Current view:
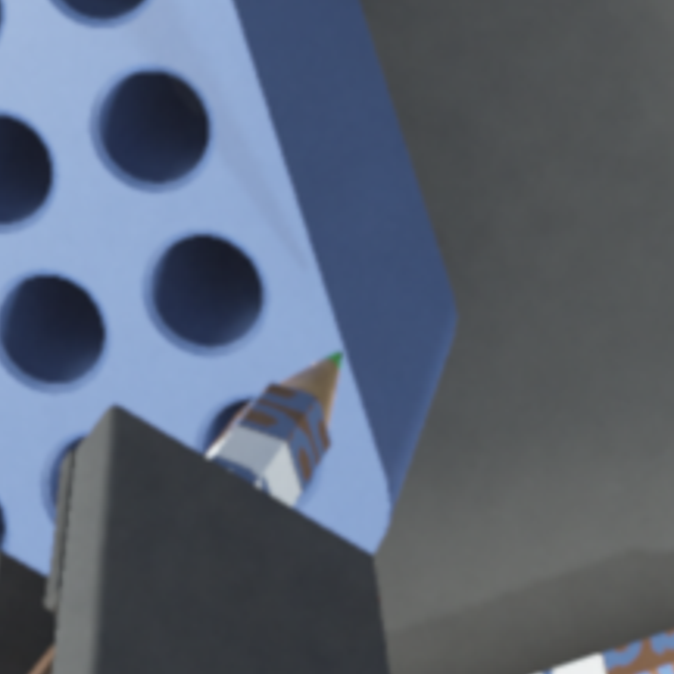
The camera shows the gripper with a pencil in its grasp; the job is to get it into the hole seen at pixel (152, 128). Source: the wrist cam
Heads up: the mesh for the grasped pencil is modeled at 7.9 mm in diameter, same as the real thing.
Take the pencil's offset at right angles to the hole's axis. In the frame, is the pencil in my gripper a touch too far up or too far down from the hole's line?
down

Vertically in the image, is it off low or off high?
Low

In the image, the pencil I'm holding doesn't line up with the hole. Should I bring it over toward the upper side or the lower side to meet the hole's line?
upper

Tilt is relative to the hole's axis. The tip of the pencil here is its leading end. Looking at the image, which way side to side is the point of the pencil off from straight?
Right

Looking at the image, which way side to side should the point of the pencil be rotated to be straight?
Left

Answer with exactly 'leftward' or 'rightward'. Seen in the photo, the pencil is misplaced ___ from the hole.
rightward

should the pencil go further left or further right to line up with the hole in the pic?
further left

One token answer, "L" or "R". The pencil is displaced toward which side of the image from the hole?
R
